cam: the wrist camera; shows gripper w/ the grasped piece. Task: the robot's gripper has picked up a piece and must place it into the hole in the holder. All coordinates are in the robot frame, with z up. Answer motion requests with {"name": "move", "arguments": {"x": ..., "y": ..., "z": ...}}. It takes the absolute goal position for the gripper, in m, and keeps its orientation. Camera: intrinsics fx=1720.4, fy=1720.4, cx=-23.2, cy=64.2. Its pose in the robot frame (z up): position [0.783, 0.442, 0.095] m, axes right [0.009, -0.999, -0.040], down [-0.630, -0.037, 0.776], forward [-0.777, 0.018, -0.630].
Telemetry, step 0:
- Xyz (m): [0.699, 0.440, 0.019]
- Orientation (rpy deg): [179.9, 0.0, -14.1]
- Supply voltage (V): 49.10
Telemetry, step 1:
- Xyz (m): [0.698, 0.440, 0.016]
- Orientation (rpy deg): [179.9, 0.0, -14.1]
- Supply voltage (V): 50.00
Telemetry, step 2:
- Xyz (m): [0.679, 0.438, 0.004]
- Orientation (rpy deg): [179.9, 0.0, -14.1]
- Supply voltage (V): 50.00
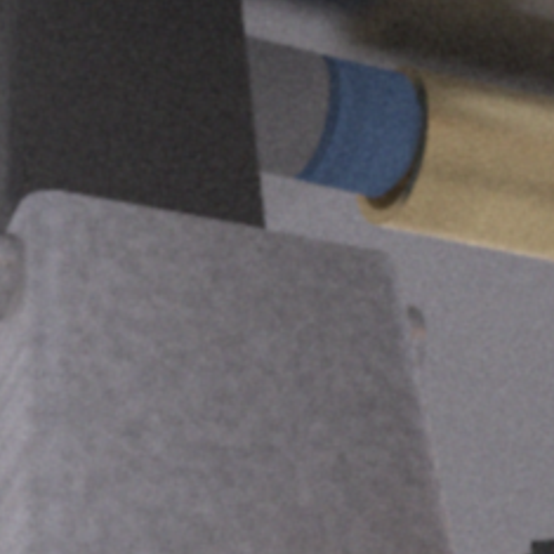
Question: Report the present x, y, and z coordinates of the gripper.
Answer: [0.679, 0.438, 0.004]
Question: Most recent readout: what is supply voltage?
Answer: 50.00 V
